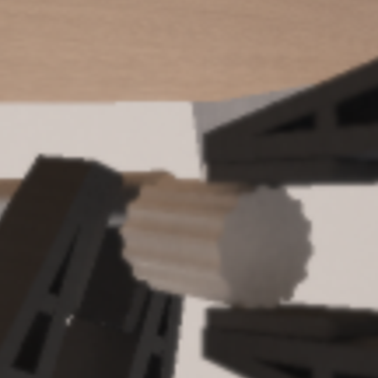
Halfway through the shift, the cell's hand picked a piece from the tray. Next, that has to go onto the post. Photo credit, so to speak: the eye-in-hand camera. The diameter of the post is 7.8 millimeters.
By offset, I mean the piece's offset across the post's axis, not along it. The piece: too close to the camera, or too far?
Too close
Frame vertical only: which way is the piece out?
Toward the bottom
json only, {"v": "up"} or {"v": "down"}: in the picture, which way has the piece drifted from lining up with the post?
{"v": "down"}
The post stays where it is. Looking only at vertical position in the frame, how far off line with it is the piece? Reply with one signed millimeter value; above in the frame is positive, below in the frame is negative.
-4 mm
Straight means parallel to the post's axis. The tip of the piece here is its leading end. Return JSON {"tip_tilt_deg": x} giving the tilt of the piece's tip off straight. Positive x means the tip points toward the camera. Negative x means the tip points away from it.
{"tip_tilt_deg": -4}
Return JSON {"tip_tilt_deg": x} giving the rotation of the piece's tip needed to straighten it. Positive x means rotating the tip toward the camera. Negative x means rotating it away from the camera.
{"tip_tilt_deg": 4}
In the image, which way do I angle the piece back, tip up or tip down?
Tip down
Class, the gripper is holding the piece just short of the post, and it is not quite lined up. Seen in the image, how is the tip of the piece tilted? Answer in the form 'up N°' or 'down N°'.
up 4°
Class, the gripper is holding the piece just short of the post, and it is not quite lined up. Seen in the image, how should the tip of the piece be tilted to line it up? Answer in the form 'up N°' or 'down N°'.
down 4°
